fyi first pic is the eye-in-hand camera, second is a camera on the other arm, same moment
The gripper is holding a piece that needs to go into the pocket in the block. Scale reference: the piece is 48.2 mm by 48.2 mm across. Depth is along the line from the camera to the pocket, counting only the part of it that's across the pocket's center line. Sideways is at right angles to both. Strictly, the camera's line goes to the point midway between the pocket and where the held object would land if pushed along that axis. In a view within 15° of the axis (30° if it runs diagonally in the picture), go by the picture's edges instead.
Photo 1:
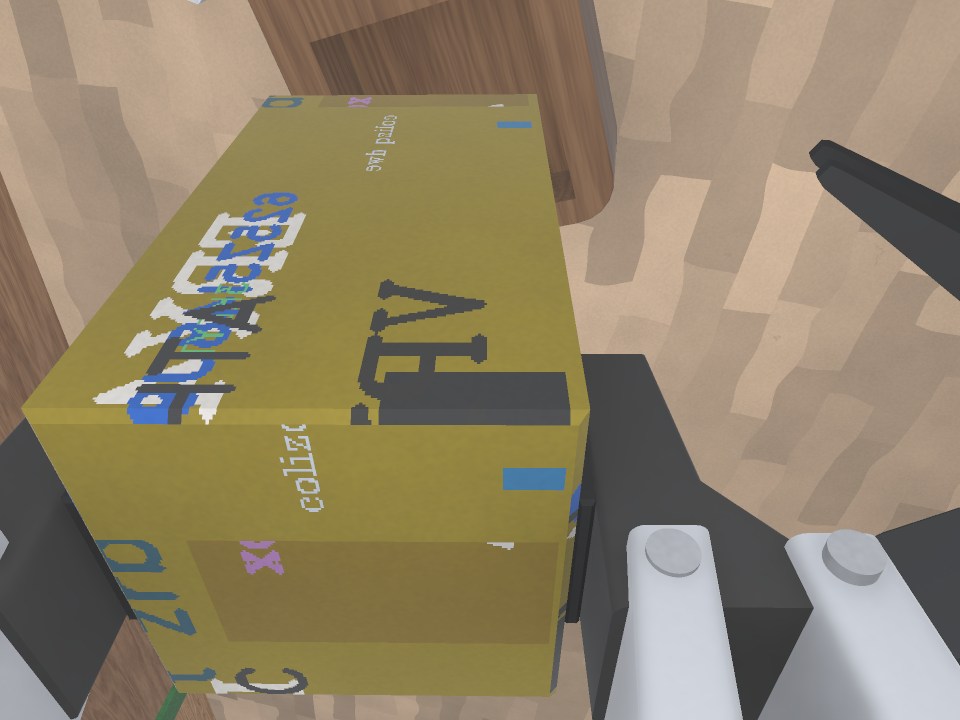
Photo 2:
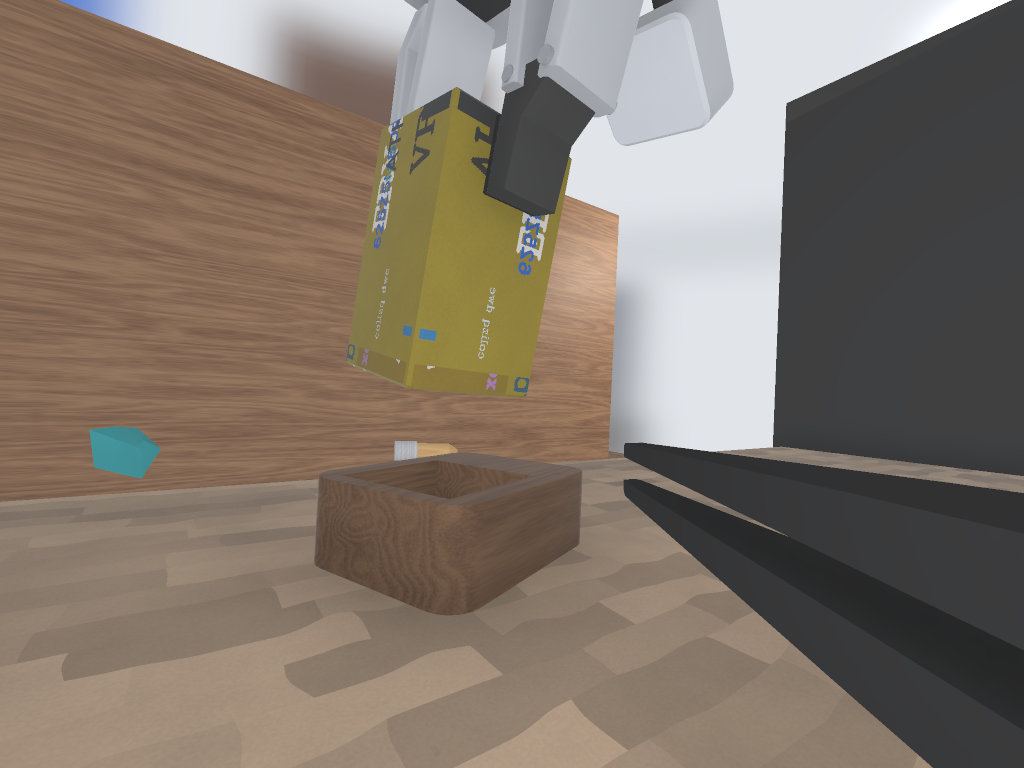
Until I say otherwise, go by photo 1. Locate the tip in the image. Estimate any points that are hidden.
x=412, y=214

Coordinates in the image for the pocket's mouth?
x=447, y=123

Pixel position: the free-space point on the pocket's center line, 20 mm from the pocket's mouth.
x=428, y=159

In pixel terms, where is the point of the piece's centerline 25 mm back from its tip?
x=399, y=279

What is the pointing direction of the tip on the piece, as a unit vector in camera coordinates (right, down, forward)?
[0.01, -0.61, 0.79]

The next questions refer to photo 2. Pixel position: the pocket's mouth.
x=441, y=475

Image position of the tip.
x=434, y=380

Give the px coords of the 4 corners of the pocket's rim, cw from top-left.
x=340, y=475, x=436, y=460, x=534, y=476, x=449, y=499

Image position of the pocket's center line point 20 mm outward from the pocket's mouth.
x=444, y=422

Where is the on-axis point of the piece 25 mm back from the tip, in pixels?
x=446, y=313

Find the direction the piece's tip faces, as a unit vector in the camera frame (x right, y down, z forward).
[-0.18, 0.98, 0.09]

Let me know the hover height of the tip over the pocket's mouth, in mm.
35

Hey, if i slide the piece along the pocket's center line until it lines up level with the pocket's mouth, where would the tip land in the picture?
x=429, y=476

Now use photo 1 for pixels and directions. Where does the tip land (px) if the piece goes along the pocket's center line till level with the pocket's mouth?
x=448, y=144

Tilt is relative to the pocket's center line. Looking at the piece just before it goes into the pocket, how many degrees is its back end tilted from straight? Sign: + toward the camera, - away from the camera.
+7°

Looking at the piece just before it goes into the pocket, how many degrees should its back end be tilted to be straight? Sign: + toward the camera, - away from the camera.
-7°

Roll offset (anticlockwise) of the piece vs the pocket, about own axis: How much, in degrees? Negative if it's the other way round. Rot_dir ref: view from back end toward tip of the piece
-17

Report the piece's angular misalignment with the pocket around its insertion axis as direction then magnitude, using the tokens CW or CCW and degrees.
CW 17

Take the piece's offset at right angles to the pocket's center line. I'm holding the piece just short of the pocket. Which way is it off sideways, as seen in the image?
Right.

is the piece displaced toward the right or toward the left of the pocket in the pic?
toward the right

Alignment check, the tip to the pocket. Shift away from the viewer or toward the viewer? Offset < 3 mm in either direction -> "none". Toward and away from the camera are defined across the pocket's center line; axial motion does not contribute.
Toward
